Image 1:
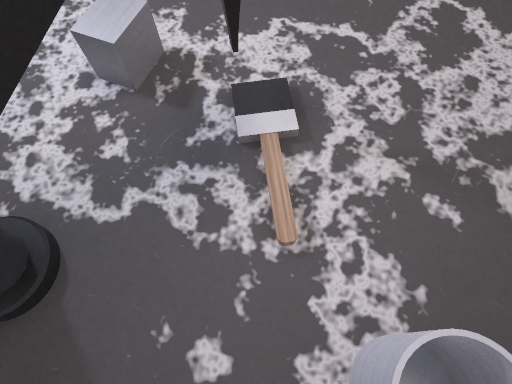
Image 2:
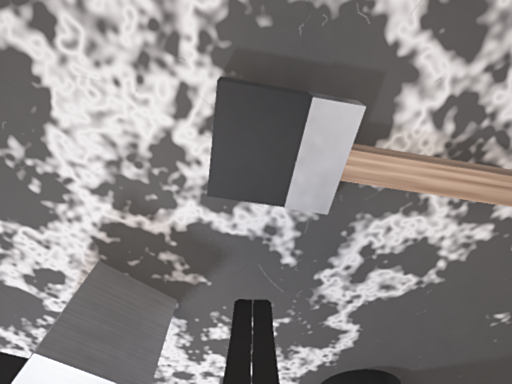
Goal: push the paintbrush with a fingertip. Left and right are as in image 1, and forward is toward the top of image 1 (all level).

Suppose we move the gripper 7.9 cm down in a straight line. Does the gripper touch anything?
Yes.
